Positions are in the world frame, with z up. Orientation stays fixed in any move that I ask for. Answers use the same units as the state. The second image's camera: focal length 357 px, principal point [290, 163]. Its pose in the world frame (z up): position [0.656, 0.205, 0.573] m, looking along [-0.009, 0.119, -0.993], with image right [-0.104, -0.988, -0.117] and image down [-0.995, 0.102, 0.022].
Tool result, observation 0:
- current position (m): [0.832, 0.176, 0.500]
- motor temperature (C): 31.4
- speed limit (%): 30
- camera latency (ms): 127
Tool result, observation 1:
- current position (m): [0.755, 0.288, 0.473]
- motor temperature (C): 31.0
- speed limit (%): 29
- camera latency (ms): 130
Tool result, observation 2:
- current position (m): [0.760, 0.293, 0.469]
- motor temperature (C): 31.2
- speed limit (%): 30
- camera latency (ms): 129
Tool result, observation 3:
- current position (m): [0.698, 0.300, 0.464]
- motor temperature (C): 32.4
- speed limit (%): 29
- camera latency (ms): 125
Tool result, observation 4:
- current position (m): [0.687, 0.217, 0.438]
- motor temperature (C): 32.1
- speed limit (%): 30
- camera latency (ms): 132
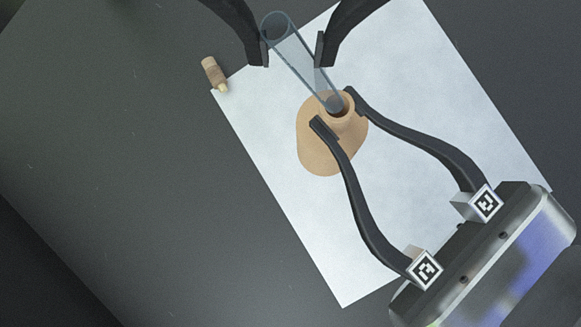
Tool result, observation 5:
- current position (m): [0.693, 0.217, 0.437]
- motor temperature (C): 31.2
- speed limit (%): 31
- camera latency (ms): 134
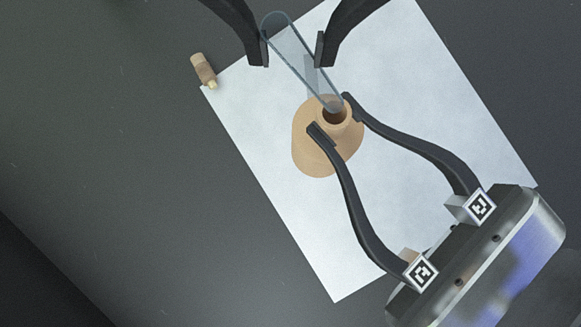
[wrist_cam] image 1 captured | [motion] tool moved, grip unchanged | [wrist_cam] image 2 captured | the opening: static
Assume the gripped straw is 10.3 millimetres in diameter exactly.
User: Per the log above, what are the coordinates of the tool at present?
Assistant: [0.693, 0.217, 0.437]
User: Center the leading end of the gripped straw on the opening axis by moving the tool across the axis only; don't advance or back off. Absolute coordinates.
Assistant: [0.691, 0.216, 0.437]
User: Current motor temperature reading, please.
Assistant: 31.2 C
